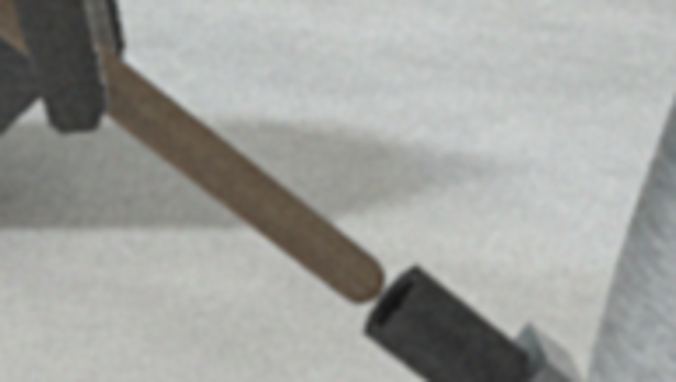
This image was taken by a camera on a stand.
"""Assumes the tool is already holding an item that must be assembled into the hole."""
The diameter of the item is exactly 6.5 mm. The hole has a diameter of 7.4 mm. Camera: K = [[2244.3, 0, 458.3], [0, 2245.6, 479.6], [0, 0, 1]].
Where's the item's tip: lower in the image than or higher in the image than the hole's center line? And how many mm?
Lower, 0.3 mm
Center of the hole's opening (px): [392, 300]
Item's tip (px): [379, 293]
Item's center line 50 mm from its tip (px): [51, 39]
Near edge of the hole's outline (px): [398, 306]
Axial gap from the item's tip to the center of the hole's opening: 1.9 mm
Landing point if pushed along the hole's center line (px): [390, 302]
